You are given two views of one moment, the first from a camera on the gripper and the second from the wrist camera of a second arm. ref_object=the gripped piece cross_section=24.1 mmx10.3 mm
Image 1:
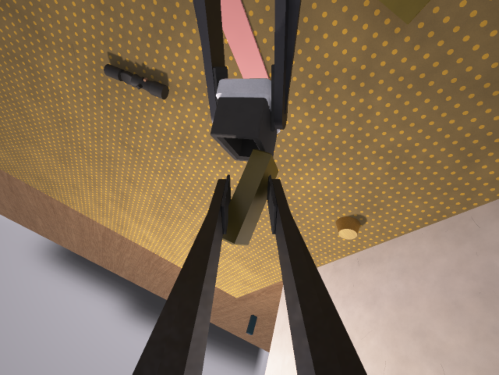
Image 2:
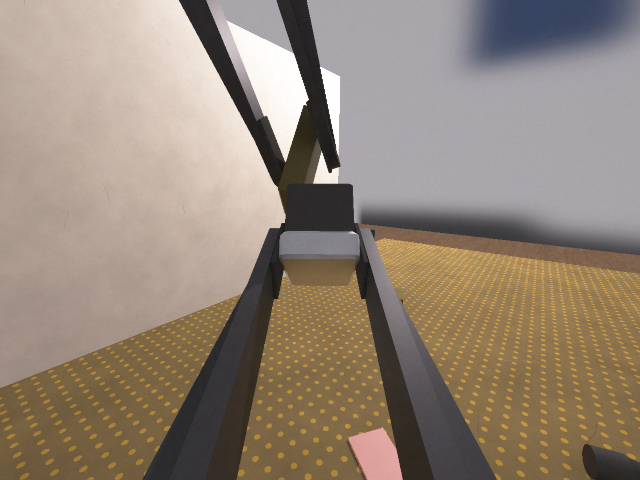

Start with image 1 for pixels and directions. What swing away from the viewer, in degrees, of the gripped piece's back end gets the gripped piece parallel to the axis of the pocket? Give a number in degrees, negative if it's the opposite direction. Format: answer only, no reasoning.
-1
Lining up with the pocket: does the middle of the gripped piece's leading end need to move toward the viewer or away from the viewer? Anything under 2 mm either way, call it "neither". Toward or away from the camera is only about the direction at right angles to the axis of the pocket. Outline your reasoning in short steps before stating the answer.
Image 1: tip at (267, 159), pocket at (244, 150)
Image 2: tip at (291, 205), pocket at (320, 207)
Let g be the gap along the axis, d the offset away from image 1's camera, and s the offset to the right in image 1
s ≈ 13.4 mm
In image 1 it looks 2.1 mm out along the axis: 0.95 g + 0.32 d - 0.02 s = 2.1
In image 2 it looks 0.9 mm out along the axis: 0.88 g - 0.45 d - 0.15 s = 0.9
Solving: g = 2.8 mm, d = -1.0 mm
So: neither
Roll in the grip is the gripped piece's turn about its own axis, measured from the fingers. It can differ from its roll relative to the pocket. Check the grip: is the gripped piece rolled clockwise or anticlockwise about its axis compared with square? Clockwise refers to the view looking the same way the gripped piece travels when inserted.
anticlockwise
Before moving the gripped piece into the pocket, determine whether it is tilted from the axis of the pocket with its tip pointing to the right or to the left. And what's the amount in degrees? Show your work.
Tip at (267, 159)
30 mm back along its center line: (246, 210)
If it were straight, that would be at (257, 213)
The difference has a component of 12.2 px to the left
At about 1.9 px/mm, that's 12.2 / 1.9 = 6.4 mm
Its back end leans asin(6.4 / 30) = 12° that way, so its tip points to the right
So: right, 12 degrees
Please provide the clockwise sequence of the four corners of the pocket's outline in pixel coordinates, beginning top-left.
(220, 138), (251, 140), (263, 161), (238, 158)
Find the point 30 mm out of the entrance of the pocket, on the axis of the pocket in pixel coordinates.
(233, 204)
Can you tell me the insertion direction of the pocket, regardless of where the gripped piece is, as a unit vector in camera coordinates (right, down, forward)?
[0.18, -0.97, 0.18]
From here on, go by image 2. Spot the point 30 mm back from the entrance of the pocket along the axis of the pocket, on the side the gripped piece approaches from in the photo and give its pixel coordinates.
(320, 152)
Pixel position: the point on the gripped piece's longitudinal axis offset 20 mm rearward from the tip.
(302, 168)
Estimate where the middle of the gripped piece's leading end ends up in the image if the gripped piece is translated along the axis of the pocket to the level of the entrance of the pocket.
(291, 210)
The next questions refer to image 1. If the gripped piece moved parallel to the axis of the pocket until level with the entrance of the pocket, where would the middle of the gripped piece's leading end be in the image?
(268, 154)
